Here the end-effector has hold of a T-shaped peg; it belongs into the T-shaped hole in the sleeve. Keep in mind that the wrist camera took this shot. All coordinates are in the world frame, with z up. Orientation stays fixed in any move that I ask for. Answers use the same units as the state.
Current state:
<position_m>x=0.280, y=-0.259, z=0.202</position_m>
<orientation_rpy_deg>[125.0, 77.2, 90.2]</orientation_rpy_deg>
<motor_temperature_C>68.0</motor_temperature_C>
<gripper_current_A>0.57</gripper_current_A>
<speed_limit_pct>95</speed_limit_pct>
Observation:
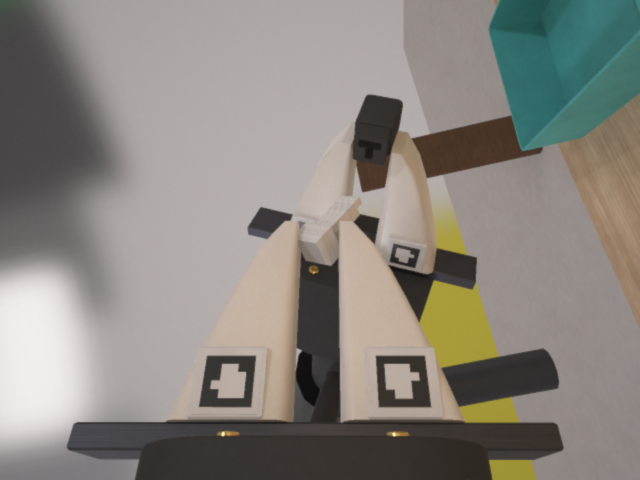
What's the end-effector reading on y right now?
-0.259 m
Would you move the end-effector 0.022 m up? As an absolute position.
x=0.280, y=-0.259, z=0.224
